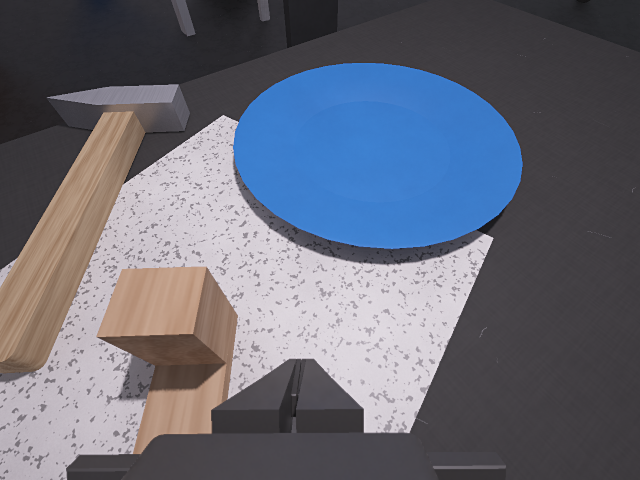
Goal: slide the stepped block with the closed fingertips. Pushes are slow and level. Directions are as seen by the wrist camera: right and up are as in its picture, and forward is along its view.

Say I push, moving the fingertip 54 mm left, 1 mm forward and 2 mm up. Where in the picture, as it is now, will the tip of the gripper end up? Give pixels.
(198, 362)

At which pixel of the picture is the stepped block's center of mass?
(183, 340)

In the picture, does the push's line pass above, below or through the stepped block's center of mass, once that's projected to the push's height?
Below it

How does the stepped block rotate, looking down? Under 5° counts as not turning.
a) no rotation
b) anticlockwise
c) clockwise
c

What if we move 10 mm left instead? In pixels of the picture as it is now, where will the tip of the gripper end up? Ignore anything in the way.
(282, 367)

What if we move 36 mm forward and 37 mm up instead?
(305, 285)

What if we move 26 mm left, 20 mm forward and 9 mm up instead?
(259, 337)
